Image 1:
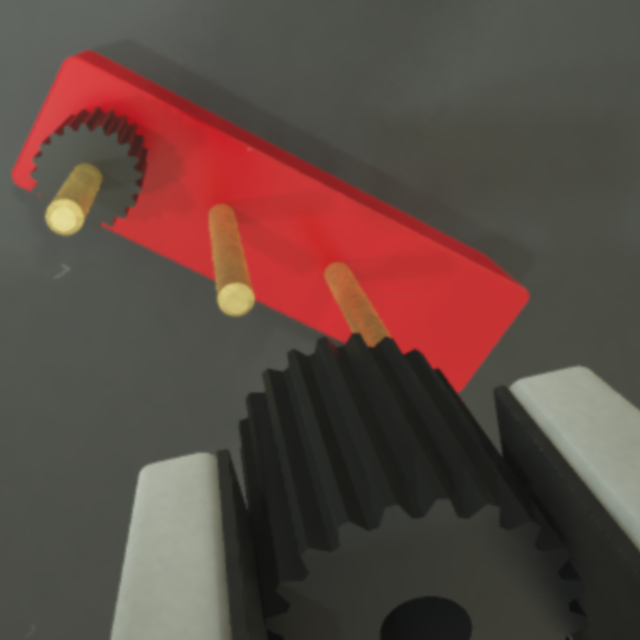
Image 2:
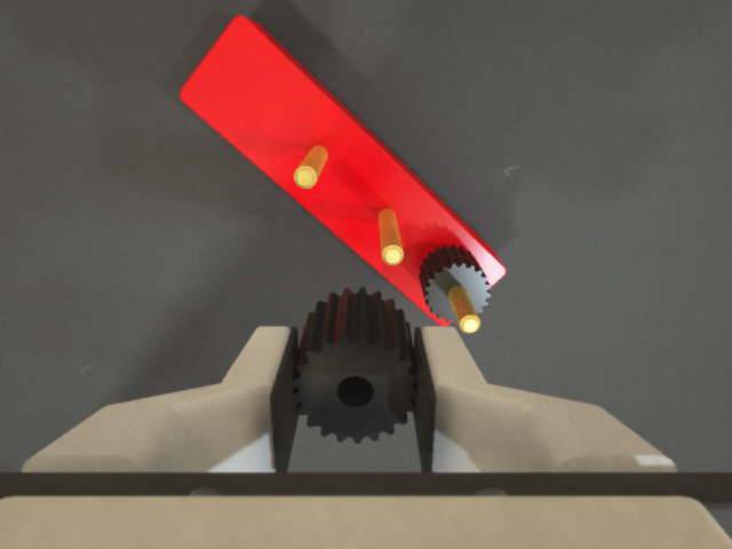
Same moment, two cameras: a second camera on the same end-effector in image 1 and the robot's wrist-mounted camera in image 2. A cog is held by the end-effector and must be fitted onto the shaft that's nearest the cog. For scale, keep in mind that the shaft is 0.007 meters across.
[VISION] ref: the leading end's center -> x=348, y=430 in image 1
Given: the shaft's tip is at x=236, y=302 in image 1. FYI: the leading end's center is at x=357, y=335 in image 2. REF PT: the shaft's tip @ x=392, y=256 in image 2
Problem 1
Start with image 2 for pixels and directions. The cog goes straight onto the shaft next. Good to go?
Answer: No. Move the cog 0.0108 m right and 0.0040 m toward the camera. Then slide it straight on.
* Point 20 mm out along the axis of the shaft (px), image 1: x=247, y=366
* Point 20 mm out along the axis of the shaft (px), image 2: x=396, y=281
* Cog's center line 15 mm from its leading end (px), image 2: x=356, y=371
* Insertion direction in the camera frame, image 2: [0.00, -0.38, 0.93]
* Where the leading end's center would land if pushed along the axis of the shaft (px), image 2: x=359, y=269
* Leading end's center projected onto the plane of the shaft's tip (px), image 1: x=285, y=268
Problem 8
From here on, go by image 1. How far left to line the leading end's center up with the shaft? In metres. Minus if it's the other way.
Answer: 0.0106
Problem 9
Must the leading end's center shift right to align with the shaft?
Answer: No
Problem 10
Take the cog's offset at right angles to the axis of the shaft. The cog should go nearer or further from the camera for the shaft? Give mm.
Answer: Further, 4.5 mm.
